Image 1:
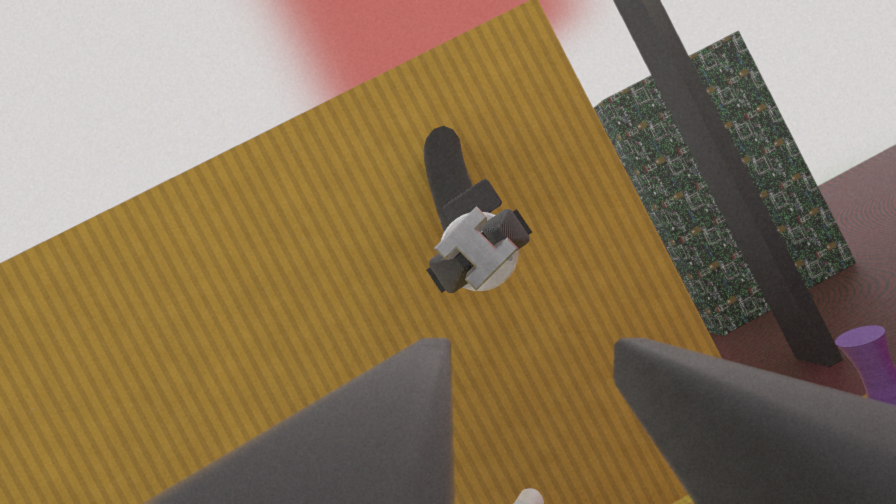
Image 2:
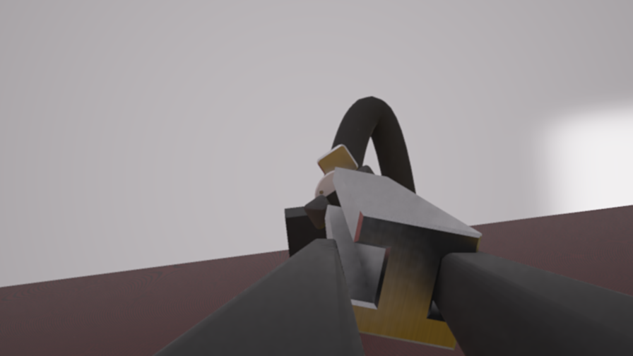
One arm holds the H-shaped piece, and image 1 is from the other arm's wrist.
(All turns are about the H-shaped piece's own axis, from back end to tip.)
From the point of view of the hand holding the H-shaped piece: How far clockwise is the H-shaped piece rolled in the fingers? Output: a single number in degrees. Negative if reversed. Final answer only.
+11.0
